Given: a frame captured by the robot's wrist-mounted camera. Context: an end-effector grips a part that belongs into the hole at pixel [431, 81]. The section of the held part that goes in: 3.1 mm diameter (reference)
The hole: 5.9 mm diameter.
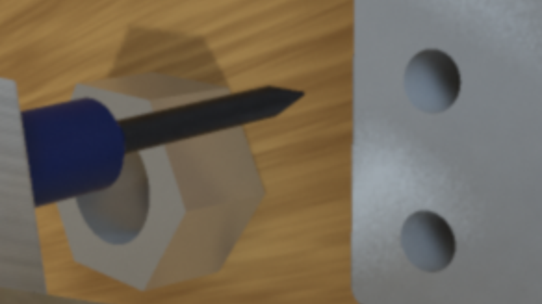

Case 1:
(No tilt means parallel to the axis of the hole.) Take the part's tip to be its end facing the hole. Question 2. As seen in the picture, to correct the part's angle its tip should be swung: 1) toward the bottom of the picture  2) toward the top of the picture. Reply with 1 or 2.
1
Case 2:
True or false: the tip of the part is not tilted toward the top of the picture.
False
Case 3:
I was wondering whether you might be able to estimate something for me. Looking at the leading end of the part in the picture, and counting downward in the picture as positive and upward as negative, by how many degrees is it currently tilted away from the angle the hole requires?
-3°
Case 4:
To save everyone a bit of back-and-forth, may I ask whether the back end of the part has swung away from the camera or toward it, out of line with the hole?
Toward
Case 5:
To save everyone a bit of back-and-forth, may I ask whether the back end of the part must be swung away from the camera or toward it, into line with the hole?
Away
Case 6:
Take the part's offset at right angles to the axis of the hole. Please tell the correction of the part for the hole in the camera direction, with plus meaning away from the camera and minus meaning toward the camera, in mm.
-9.0 mm
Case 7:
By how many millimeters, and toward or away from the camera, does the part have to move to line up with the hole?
9.0 mm toward the camera.
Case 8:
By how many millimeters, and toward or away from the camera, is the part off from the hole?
9.0 mm away from the camera.
